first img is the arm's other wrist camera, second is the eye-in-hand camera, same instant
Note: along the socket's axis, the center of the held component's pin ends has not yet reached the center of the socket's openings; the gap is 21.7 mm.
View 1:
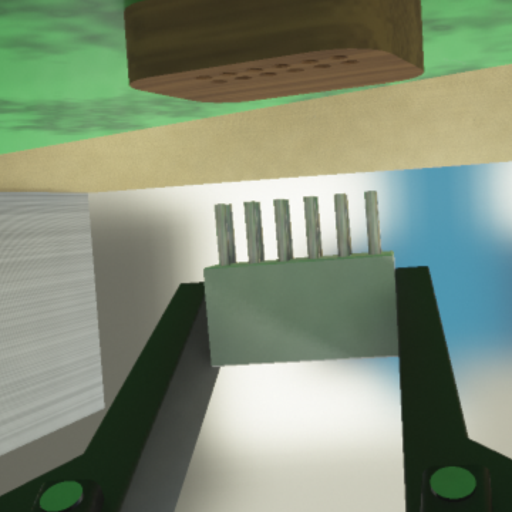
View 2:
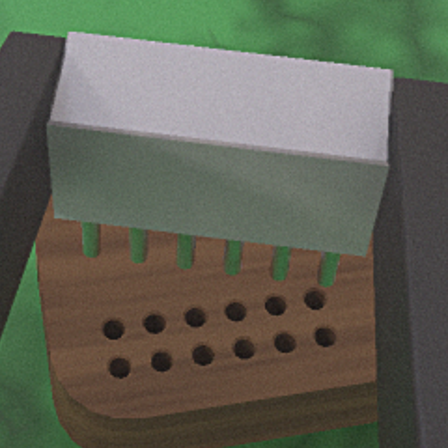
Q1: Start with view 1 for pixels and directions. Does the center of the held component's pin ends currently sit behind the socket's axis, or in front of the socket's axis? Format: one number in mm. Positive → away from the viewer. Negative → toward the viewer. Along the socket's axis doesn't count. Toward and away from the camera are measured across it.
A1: -1.2
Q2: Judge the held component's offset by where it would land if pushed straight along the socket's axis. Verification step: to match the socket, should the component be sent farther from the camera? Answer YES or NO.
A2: YES
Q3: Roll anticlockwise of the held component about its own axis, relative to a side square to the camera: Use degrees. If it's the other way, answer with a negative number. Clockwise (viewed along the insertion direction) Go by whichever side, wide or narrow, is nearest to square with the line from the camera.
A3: 8
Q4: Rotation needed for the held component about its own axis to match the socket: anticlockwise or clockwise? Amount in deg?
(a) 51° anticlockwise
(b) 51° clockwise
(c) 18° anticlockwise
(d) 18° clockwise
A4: c
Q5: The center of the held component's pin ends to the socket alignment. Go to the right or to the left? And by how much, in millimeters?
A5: 2.3 mm left
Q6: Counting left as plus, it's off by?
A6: -2.3 mm
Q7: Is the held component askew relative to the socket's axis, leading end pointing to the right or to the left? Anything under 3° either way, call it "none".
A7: none
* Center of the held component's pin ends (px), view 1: (295, 197)
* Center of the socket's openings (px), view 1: (274, 70)
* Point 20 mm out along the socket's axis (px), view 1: (281, 188)
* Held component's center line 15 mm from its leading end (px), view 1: (303, 285)
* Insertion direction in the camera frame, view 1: [-0.06, -1.00, -0.07]
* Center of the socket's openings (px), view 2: (219, 332)
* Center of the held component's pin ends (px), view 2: (211, 243)
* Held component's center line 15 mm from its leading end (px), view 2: (217, 167)
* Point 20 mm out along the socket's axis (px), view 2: (233, 248)
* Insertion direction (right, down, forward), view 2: [-0.08, 0.64, 0.77]
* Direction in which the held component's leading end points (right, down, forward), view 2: [-0.05, 0.63, 0.77]
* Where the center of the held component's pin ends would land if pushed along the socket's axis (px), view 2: (199, 336)
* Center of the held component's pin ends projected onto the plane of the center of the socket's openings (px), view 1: (288, 68)
